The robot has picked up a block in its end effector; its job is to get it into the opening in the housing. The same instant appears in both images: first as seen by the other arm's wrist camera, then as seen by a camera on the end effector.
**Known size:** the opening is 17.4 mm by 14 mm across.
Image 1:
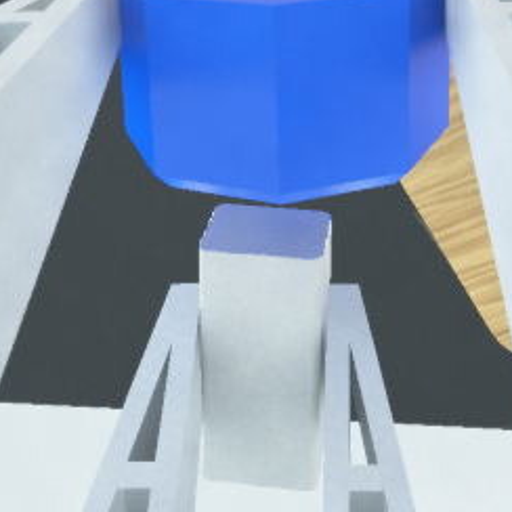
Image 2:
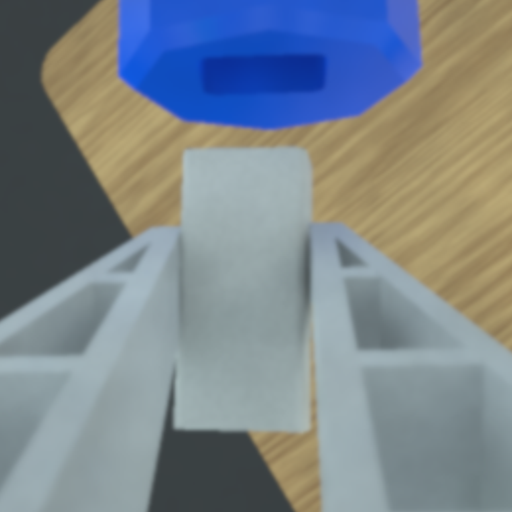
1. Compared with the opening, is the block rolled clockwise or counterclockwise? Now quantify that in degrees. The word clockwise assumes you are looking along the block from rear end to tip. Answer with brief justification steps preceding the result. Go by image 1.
Across its tip, its midline runs from x=207, y=225 to x=327, y=235
Matched to the opening, that would run from x=206, y=228 to x=327, y=231
So it's rolled about 6° counterclockwise
So: counterclockwise, 6°
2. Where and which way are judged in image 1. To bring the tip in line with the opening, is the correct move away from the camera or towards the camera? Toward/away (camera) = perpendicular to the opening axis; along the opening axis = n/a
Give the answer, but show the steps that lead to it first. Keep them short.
Image 1: tip at x=266, y=230, opening at x=279, y=155
Image 2: tip at x=249, y=159, opening at x=263, y=75
Let g be the gap along the axis, d the offset away from image 1's camera, and s the offset to the right in image 1
s ≈ -2.0 mm
In image 1 it looks 9.8 mm out along the axis: 0.93 g - 0.37 d = 9.8
In image 2 it looks 11.3 mm out along the axis: 0.93 g + 0.37 d + 0.02 s = 11.3
Solving: g = 11.4 mm, d = 2.1 mm
So: towards
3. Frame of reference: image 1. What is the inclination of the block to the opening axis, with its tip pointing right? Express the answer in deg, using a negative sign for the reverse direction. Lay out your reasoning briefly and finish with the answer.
Tip at x=266, y=230
30 mm back along its center line: x=265, y=418
If it were straight, that would be at x=274, y=427
The difference has a component of 8.4 px left
At about 7.09 px/mm, that's 8.4 / 7.09 = 1.2 mm
Its rear end leans asin(1.2 / 30) = 2° that way, so its tip points right
So: 2
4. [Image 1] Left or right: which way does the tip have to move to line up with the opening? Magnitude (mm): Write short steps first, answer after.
Tip at x=266, y=230, opening at x=279, y=155
Gap along the axis ≈ 11.4 mm
Pushed straight in, it lands at x=263, y=150
Its miss has a component of 15.4 px left
Scale that way ≈ 7.64 px/mm
Offset = 15.4 / 7.64 = 2.0 mm
So: right, 2.0 mm
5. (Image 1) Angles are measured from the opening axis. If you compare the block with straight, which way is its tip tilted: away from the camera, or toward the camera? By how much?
Toward the camera, 4 degrees
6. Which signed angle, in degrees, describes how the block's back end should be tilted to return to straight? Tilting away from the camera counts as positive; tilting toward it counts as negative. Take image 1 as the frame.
-4°
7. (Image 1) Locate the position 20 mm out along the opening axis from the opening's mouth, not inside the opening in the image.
x=284, y=295
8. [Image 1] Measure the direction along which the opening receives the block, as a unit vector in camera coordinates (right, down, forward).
[-0.03, -0.97, -0.23]
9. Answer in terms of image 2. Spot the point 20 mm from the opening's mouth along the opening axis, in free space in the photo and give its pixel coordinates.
x=266, y=216
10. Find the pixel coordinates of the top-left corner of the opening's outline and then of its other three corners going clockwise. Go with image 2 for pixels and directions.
x=196, y=57, x=329, y=53, x=324, y=91, x=203, y=95
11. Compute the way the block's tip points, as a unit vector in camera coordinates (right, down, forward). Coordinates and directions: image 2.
[0.03, -0.98, 0.20]
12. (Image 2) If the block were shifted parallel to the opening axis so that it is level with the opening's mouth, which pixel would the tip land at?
x=248, y=81
